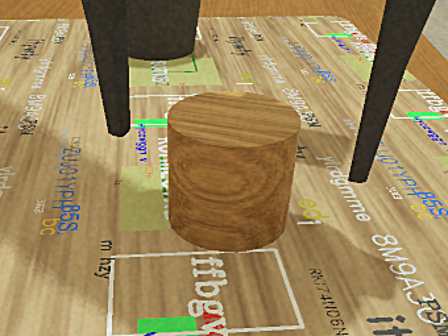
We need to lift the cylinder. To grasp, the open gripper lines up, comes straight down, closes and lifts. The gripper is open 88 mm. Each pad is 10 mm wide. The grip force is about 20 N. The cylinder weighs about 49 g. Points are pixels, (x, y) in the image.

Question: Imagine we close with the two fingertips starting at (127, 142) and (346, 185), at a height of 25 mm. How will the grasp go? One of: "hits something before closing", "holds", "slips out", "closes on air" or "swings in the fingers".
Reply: holds
